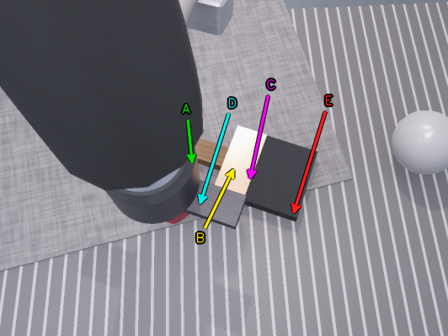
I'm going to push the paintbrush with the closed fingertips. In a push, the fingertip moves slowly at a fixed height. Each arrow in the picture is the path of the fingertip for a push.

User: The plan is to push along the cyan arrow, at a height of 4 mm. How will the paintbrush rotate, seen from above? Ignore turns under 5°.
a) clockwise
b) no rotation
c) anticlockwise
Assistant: c
